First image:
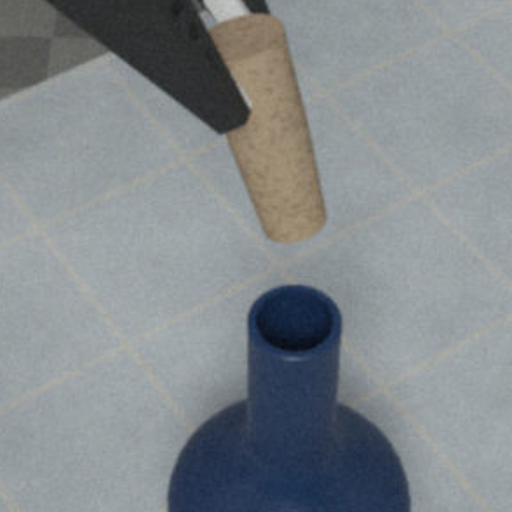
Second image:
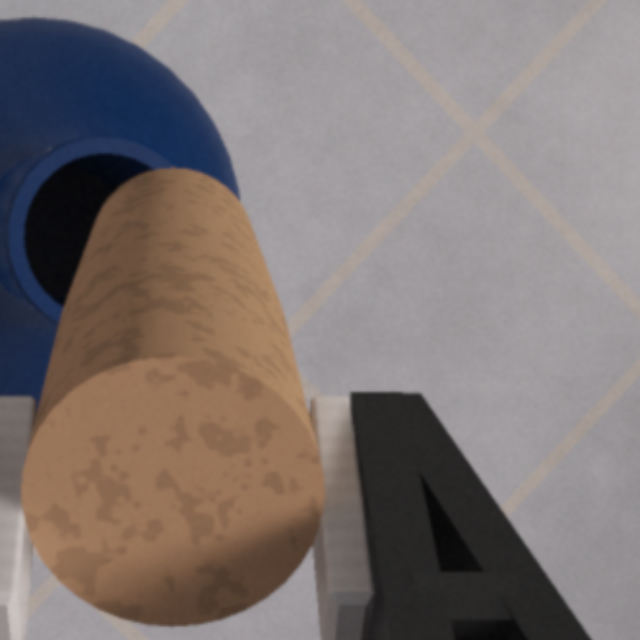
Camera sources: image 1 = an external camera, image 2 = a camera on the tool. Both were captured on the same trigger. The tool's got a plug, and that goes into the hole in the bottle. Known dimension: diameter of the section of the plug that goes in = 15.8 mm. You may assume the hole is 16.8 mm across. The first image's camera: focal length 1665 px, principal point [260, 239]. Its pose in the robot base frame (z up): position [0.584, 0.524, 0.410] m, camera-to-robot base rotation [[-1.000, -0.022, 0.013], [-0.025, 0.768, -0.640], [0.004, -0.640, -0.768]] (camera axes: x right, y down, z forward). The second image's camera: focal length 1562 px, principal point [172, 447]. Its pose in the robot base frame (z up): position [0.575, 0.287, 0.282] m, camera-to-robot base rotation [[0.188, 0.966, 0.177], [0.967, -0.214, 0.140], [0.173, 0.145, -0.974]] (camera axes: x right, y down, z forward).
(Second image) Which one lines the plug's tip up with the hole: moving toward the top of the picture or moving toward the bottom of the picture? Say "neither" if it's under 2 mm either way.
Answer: neither
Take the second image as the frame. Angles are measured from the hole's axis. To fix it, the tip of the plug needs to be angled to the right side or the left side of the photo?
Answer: It needs to be angled to the left side.
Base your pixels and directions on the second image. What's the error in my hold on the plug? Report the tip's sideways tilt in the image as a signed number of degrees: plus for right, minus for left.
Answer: 10°
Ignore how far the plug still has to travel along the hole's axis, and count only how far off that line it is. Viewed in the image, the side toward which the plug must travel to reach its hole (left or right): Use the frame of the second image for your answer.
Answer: Left
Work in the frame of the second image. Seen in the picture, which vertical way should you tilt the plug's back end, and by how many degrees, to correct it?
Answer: Up, 17°
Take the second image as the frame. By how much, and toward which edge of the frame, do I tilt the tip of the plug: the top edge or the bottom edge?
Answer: 17° toward the bottom edge
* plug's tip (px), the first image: [295, 222]
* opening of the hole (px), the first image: [294, 320]
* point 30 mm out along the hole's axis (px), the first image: [297, 231]
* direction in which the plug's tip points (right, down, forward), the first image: [0.25, 0.78, 0.58]
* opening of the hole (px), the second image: [106, 237]
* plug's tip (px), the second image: [172, 247]
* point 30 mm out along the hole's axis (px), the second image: [154, 241]
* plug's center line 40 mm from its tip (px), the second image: [172, 466]
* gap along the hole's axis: 3.4 cm
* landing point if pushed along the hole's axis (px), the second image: [115, 241]
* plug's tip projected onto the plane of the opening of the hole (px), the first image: [291, 323]
